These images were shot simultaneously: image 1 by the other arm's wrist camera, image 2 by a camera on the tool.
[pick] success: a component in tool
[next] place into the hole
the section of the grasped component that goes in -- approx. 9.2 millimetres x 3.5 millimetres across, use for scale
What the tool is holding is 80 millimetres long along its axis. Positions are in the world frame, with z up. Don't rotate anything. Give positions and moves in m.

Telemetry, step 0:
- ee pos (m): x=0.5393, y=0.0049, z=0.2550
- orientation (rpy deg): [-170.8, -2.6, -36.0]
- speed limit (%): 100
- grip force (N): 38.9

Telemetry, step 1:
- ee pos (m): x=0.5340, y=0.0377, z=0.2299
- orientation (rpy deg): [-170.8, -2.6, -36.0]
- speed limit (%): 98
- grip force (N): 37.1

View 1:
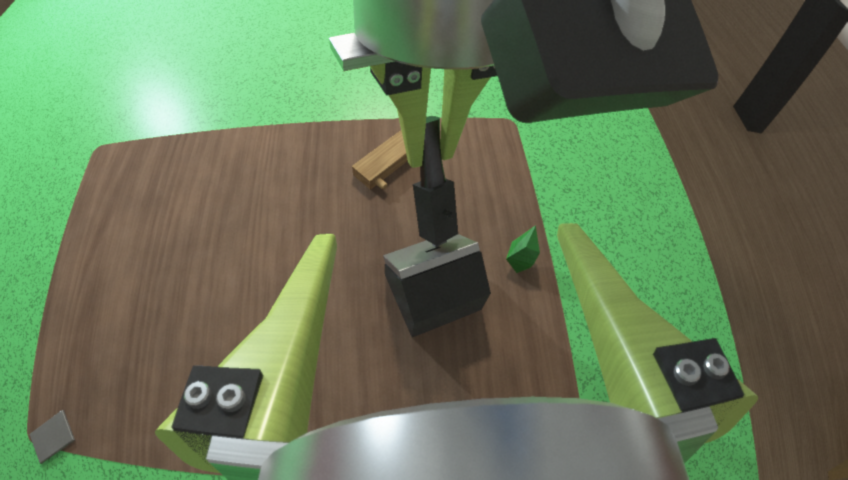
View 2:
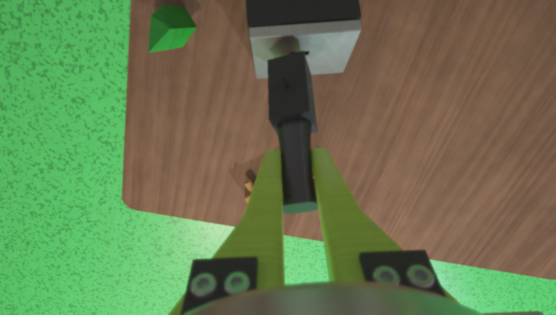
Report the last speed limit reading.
98%

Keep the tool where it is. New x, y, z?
x=0.5340, y=0.0377, z=0.2299
